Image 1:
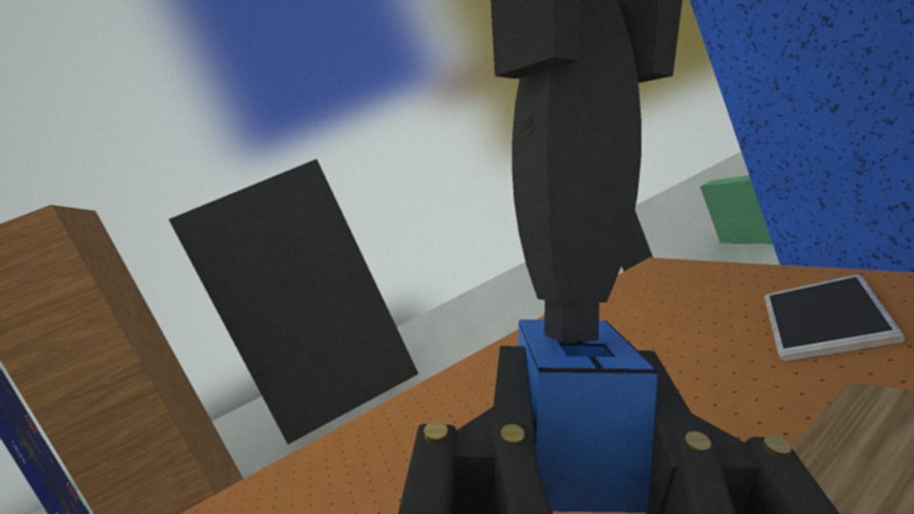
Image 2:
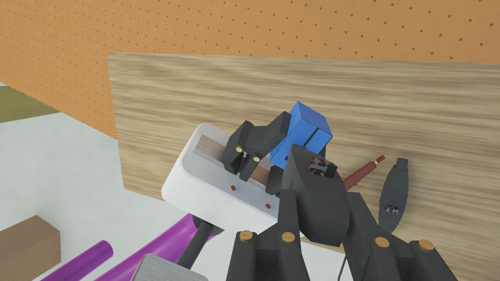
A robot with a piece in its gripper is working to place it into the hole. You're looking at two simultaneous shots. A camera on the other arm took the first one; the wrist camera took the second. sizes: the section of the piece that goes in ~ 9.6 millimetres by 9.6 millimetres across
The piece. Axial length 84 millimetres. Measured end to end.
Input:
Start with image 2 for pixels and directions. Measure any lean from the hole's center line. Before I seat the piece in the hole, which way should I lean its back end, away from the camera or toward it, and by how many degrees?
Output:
Away from the camera, by 6 degrees.
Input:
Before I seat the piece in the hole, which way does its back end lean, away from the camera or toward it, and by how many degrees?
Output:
Toward the camera, by 6 degrees.
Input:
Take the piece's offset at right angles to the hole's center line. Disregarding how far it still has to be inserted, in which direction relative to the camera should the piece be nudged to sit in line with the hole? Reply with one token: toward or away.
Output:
away
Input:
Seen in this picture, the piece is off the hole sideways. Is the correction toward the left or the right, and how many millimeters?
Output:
Toward the left, 1.0 mm
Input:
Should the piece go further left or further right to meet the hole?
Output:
left
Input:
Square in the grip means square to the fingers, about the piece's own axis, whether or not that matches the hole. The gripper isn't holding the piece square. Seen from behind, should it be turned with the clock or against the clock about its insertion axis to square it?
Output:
It should be turned against the clock.
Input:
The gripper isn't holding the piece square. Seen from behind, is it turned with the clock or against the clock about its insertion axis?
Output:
It's turned with the clock.
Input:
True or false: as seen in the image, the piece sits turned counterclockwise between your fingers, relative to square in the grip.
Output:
False
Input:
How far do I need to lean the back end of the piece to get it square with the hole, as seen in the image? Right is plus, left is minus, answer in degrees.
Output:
-6°
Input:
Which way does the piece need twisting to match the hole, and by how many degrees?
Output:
Clockwise, 16°
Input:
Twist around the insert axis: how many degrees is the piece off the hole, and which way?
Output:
16°, counterclockwise
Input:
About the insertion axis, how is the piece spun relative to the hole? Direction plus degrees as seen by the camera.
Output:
CCW 16°
